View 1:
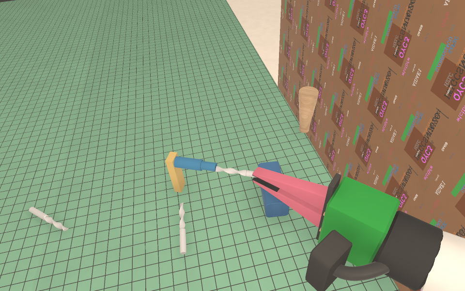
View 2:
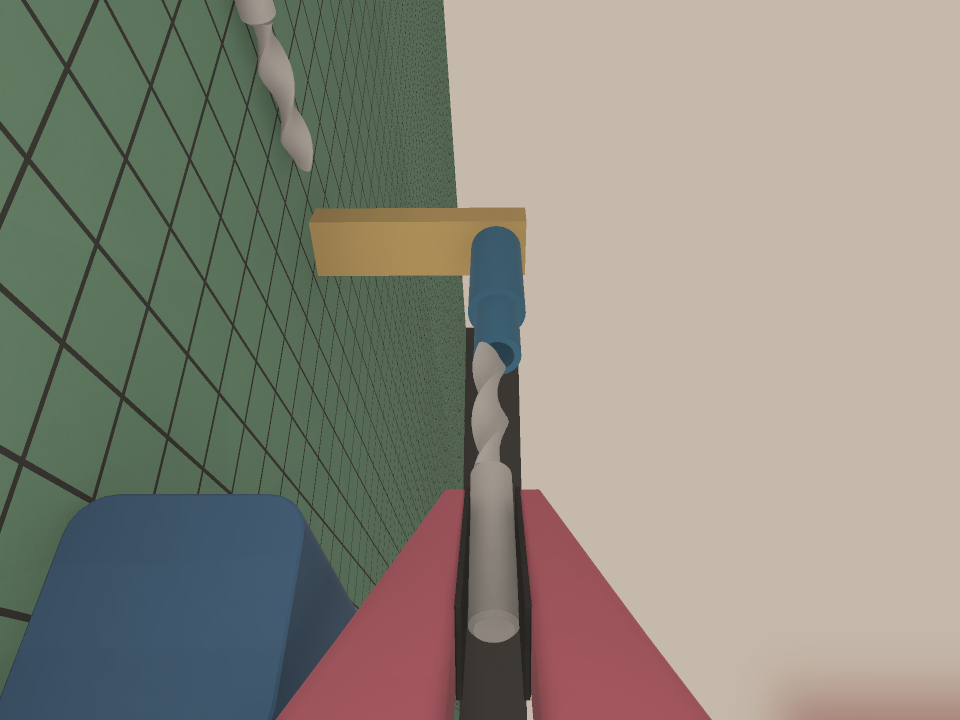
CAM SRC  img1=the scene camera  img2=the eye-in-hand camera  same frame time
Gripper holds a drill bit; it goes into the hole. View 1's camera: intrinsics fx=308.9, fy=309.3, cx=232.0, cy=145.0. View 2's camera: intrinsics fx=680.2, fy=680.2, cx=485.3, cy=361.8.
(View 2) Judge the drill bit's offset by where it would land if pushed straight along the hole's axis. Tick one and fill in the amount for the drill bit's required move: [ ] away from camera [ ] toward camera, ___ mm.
Away from camera, 1.0 mm
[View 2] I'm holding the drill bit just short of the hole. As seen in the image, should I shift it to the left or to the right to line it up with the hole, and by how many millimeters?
To the right, 2.2 mm
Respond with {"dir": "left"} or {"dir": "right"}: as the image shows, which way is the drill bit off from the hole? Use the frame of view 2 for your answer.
{"dir": "left"}
